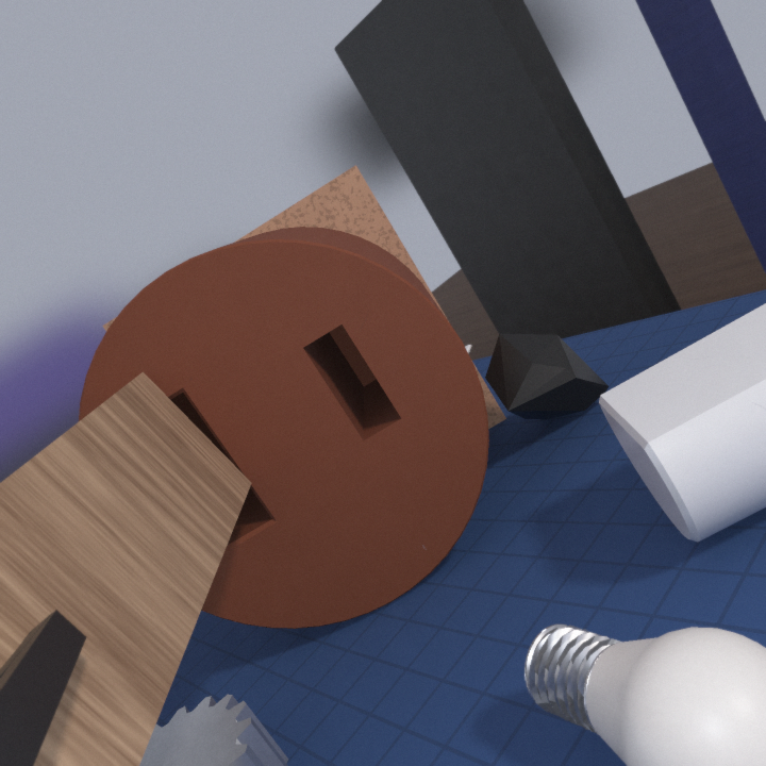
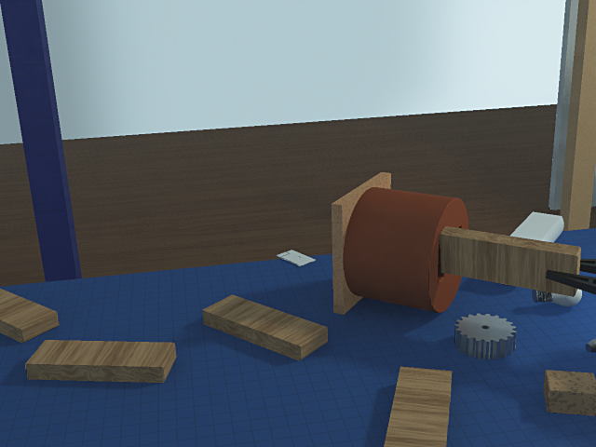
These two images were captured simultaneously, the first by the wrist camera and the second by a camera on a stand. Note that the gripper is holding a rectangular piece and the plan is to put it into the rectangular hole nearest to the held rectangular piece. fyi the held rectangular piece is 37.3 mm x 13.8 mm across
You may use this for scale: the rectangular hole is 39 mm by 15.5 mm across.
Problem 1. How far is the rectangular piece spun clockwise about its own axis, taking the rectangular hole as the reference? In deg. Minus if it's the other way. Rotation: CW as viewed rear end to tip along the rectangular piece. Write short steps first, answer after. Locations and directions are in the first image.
Across its tip, its midline runs from [127, 392] to [228, 495]
Matched to the rectangular hole, that would run from [136, 385] to [219, 501]
So it's rolled about 9° anticlockwise
So: -9

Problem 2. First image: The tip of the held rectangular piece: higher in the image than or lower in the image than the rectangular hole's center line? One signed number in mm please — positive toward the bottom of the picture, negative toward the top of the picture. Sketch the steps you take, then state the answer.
Tip at [179, 444], rectangular hole at [201, 474]
Gap along the axis ≈ 0.2 mm
Pushed straight in, it lands at [179, 444]
Its miss has a component of 29.7 px toward the top of the picture
Scale that way ≈ 3.86 px/mm
Offset = 29.7 / 3.86 = 7.7 mm
So: -7.7
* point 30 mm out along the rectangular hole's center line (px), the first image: [170, 527]
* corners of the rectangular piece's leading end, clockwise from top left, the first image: [110, 407], [144, 377], [245, 480], [212, 509]
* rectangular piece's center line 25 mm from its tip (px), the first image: [149, 484]
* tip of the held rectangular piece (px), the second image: [442, 249]
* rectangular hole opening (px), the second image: [441, 259]
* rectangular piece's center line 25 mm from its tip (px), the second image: [471, 254]
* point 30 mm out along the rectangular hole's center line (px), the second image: [476, 265]
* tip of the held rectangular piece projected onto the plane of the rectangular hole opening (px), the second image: [441, 249]
